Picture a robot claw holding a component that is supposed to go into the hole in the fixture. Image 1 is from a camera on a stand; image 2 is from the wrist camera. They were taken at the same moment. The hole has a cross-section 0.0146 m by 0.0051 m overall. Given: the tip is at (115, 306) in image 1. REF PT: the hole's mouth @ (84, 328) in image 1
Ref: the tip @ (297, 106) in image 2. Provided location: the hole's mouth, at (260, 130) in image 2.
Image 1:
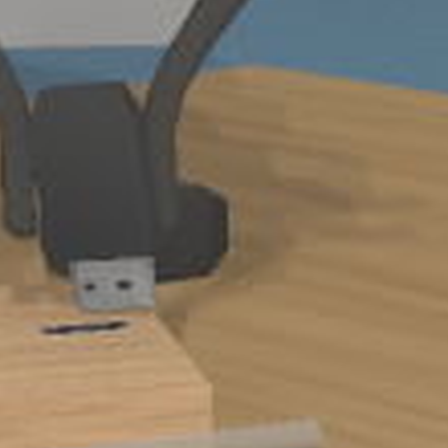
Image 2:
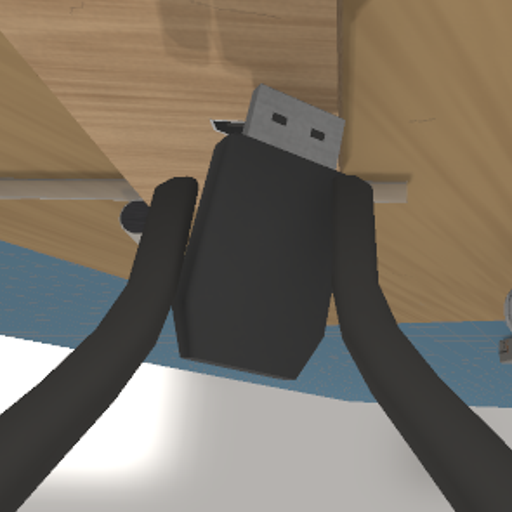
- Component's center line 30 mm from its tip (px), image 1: (88, 133)
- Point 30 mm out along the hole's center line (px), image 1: (76, 149)
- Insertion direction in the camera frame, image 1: [0.05, 0.99, 0.14]
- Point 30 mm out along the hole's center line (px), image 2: (237, 314)
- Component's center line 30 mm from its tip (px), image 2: (252, 306)
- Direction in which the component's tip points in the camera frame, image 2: [0.16, -0.91, 0.37]
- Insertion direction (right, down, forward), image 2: [0.05, -0.93, 0.37]
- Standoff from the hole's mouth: 0.8 mm
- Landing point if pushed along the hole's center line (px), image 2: (298, 101)
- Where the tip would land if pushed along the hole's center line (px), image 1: (115, 311)
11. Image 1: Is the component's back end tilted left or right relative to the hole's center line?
Left
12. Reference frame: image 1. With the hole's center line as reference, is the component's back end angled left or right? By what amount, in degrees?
Left, 6°
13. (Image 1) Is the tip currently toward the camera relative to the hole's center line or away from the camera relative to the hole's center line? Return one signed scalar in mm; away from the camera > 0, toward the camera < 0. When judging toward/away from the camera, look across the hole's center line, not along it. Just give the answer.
11.2
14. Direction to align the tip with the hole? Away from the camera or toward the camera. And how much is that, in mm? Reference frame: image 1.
Toward, 11.2 mm
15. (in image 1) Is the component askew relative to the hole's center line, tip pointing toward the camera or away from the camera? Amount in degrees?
Away, 1°
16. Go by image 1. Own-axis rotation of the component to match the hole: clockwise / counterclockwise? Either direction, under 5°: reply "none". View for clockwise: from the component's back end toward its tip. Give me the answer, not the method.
Counterclockwise
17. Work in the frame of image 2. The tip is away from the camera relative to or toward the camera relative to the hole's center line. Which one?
Toward
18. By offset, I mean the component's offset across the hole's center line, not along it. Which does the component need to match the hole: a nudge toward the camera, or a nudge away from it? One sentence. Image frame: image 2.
It needs a nudge away from the camera.
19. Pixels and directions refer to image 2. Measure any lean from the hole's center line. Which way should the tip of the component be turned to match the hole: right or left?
Left
